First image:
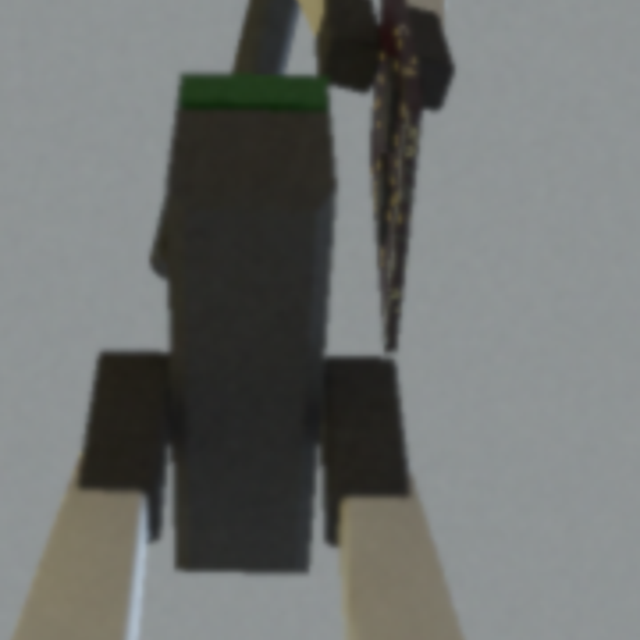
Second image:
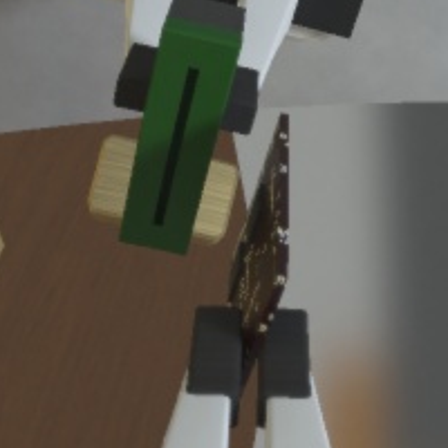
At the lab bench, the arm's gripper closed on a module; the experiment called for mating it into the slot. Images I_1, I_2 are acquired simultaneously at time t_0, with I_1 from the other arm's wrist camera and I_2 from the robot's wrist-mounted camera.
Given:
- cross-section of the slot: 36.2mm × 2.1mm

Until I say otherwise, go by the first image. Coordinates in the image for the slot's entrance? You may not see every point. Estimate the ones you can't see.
[249, 271]

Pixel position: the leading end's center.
[402, 241]

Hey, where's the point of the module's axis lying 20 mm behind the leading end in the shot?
[392, 145]

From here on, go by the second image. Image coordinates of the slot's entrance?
[174, 150]

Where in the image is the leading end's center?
[259, 189]

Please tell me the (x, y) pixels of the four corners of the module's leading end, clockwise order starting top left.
[280, 112], [289, 114], [240, 257], [232, 255]

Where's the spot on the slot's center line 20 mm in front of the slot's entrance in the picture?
[162, 204]

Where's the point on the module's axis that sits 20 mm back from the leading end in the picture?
[255, 256]

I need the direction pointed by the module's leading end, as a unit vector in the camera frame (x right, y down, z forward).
[0.02, -0.75, 0.66]

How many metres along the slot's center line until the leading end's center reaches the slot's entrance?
0.006 m

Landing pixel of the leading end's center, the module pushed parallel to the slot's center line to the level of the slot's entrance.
[259, 175]

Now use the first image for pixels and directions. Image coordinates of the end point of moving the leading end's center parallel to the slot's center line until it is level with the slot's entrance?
[406, 267]

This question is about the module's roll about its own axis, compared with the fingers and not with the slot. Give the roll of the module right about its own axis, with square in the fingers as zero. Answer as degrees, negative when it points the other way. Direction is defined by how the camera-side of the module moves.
-13

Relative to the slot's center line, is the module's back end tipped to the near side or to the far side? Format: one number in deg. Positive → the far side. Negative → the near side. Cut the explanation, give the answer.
-5

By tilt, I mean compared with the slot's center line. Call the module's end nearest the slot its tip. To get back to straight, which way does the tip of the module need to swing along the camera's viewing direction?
Toward the camera

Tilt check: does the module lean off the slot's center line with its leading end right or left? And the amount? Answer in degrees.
1° left

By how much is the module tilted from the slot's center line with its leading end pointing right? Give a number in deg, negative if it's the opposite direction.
-1

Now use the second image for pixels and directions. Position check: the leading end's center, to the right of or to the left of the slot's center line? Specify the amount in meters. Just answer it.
0.017 m right

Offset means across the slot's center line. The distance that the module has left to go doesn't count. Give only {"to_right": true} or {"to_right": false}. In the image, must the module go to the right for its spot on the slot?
{"to_right": false}
